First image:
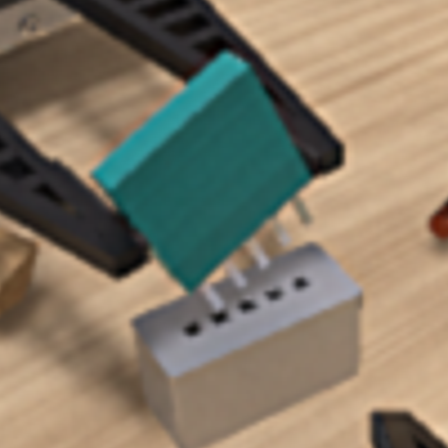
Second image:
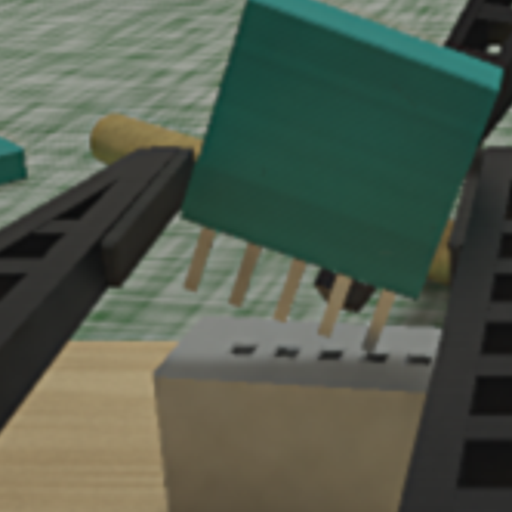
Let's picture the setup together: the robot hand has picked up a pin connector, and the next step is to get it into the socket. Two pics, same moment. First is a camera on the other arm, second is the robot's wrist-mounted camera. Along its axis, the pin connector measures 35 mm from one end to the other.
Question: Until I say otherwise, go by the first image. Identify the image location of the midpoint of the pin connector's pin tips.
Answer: (263, 263)
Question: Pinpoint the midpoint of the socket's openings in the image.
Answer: (247, 304)
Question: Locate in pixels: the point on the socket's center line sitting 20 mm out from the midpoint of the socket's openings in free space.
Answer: (240, 209)
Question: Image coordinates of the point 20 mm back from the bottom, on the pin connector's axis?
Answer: (212, 185)
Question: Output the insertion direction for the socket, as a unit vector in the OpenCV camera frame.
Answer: [0.04, 0.65, 0.76]
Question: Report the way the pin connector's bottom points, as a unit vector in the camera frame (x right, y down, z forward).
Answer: [0.37, 0.48, 0.80]
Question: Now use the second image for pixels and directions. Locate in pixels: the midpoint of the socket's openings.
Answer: (330, 353)
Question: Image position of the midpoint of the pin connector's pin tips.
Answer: (280, 317)
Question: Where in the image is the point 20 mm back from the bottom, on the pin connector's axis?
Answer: (334, 161)
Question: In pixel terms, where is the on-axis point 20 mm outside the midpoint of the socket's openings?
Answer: (319, 184)
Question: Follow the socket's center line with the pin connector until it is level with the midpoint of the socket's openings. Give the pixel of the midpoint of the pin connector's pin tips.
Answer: (283, 360)
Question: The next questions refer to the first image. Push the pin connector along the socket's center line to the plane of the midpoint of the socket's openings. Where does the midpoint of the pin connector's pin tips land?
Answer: (264, 286)
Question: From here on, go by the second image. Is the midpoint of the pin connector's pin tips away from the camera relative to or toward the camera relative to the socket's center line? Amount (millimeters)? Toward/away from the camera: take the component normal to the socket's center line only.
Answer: 1 mm toward
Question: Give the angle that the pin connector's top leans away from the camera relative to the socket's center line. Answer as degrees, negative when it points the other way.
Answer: -9
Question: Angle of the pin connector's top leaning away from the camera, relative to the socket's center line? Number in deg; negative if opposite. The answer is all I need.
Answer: -9
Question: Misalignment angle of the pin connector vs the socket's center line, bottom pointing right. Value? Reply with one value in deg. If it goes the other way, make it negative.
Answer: -20
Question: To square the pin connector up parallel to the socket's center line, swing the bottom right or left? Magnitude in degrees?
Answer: 20° right
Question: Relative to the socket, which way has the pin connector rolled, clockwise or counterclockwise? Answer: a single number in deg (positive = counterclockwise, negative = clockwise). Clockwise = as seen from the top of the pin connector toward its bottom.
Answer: 7
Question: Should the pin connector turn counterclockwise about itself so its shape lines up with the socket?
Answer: No
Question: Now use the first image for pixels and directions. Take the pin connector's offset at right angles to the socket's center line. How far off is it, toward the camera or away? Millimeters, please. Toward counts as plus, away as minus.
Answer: -4 mm
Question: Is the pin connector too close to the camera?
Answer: No.
